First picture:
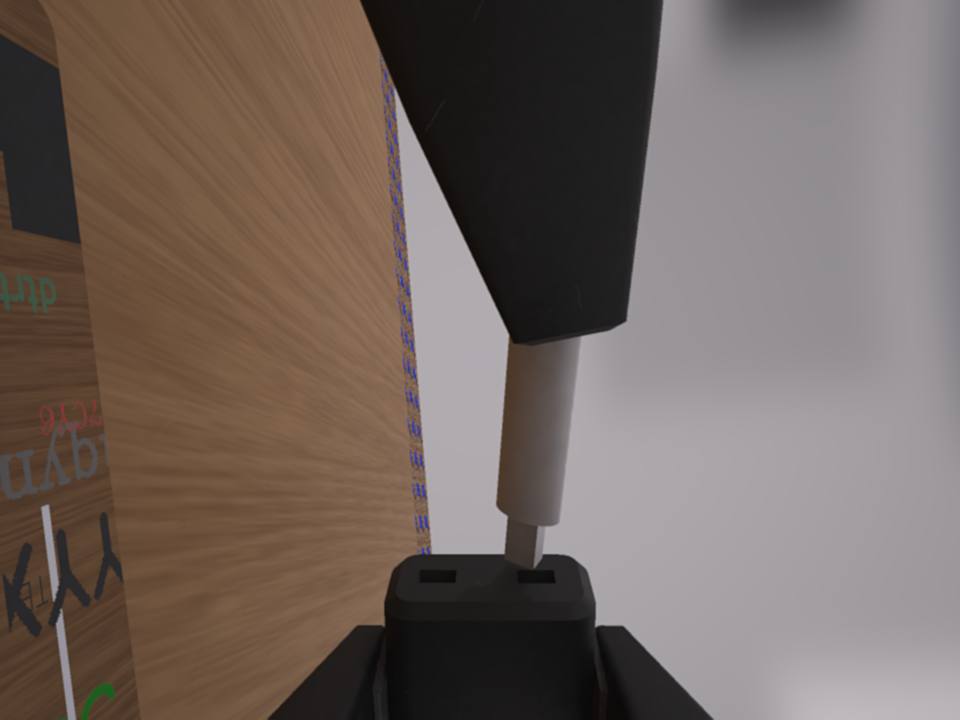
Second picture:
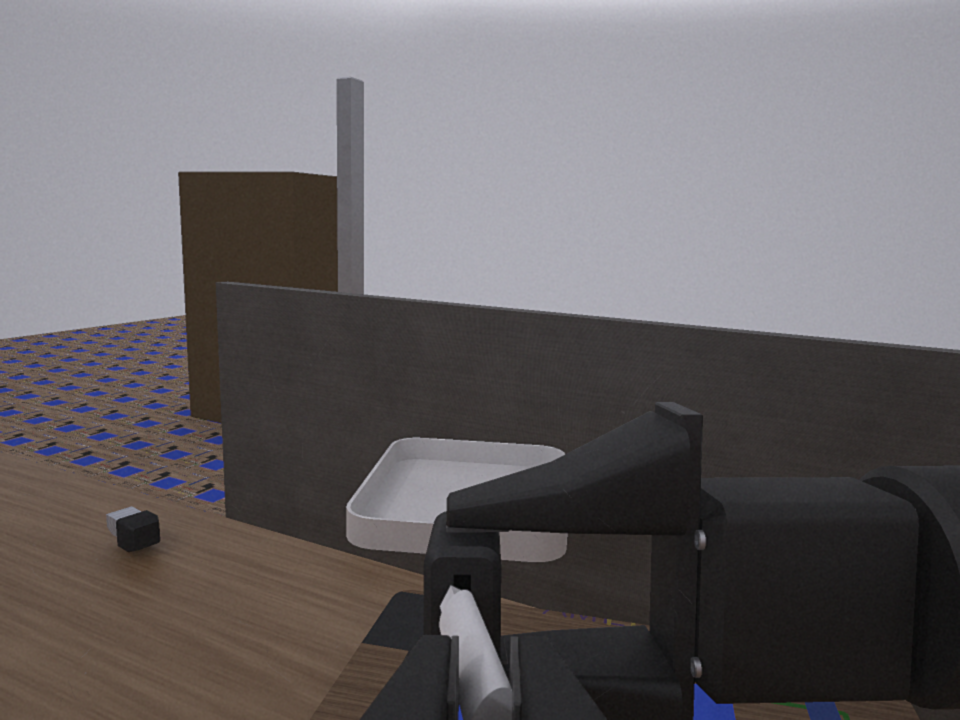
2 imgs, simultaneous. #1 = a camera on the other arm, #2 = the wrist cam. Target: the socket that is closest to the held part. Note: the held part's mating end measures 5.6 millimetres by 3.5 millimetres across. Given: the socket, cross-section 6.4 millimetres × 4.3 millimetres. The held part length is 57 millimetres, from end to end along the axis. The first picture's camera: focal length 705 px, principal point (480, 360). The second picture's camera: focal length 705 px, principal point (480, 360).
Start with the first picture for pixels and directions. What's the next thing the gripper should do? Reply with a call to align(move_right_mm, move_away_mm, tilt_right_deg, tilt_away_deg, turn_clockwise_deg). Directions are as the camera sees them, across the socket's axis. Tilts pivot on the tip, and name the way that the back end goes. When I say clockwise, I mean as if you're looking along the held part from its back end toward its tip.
align(2.3, -2.3, -4, 9, -28)

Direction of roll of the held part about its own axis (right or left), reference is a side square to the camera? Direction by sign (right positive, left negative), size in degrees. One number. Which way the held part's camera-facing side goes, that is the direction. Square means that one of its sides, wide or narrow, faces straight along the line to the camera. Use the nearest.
-22

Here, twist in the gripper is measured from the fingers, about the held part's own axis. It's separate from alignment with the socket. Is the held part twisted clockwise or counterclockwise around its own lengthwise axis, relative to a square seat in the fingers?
Clockwise
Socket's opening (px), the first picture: (536, 576)
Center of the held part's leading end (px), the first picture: (522, 559)
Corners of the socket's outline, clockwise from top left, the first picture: (516, 569), (553, 569), (556, 583), (517, 583)
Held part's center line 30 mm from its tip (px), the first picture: (538, 403)
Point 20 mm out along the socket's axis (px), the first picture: (537, 465)
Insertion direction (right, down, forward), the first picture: [0.01, 0.97, 0.23]
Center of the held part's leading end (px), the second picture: (451, 598)
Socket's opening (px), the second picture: (462, 587)
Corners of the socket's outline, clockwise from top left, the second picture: (453, 574), (471, 574), (470, 599), (453, 599)
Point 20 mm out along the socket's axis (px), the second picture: (458, 623)
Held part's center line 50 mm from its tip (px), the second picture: (485, 699)
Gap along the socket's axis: 2 mm
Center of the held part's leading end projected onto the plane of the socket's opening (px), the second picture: (452, 595)
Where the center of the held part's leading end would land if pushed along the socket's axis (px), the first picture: (522, 568)

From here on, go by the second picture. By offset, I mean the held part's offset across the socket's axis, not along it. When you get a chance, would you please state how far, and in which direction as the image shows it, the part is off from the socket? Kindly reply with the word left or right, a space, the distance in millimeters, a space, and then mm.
left 2 mm

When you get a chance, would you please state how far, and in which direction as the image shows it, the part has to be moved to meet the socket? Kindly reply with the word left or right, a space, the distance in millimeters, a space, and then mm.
right 2 mm
